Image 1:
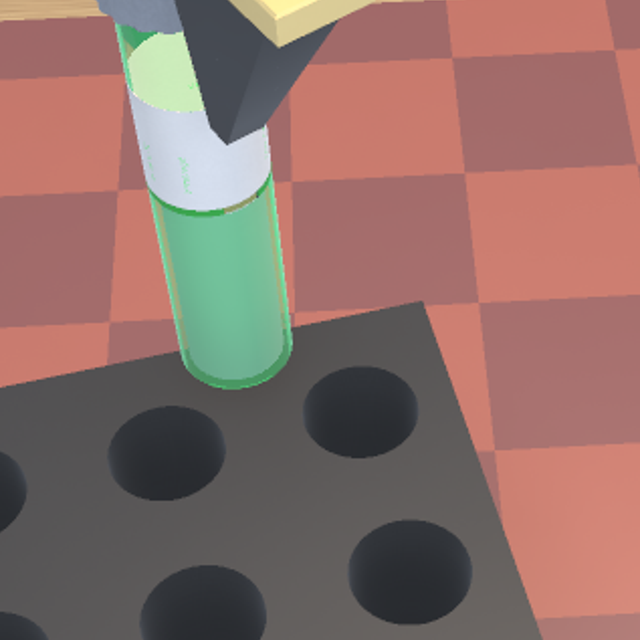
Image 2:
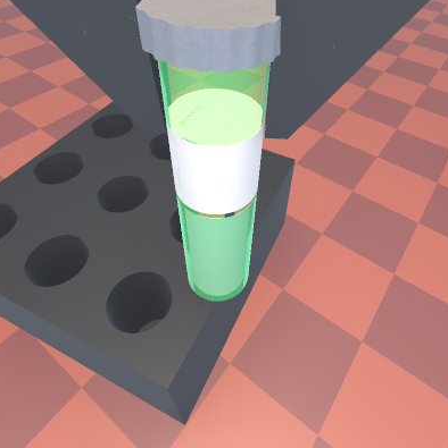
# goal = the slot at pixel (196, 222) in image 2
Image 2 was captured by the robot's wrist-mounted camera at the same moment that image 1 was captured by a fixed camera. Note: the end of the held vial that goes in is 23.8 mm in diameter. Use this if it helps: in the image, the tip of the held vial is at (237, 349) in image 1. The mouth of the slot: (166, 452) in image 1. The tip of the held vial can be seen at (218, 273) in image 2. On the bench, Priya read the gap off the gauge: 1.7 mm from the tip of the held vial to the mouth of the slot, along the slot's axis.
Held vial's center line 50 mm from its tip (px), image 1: (209, 176)
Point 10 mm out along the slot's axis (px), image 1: (160, 423)
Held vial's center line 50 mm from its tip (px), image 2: (217, 188)
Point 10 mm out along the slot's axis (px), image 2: (194, 208)
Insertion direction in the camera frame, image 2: [-0.04, 0.71, 0.71]
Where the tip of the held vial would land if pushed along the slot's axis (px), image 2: (218, 276)
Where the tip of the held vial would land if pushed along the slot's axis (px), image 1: (238, 354)

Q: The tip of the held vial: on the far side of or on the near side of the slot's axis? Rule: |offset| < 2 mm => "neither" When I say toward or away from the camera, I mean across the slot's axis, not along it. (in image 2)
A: Near side

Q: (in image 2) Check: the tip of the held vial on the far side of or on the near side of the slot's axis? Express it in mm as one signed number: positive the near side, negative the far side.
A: +28.3

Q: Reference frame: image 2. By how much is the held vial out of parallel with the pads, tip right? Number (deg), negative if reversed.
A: -1

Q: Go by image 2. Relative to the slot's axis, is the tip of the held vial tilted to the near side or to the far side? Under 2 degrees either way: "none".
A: none

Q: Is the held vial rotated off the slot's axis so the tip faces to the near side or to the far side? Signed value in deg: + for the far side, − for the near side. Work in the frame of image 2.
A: 0

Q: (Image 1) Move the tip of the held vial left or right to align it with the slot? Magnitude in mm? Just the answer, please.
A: Left, 18.2 mm

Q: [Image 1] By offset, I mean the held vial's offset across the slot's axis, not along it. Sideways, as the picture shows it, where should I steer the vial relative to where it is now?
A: Further left

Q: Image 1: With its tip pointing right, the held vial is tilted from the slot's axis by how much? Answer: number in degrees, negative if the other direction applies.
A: 0
